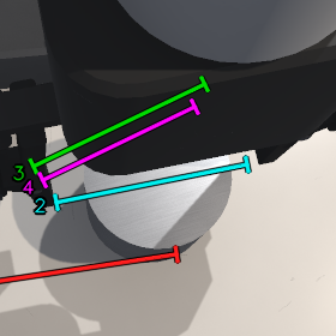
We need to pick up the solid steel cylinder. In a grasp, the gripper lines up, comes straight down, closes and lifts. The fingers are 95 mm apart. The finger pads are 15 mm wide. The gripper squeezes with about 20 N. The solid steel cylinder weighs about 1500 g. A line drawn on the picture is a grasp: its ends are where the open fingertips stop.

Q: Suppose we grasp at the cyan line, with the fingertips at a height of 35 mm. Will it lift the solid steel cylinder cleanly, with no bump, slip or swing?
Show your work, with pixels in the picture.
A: Open fingertips: (56, 202) and (247, 164)
Way in: clear.
The fingers overlap it by 21 mm from their tips.
Width at the pads: 66 mm
Once gripped, the pads press on it head-on.
Weight: about 1500 g
Center of mass: (152, 189), 1 mm horizontally from the middle of where it's gripped
The pads can hold that.
Answer: Yes.
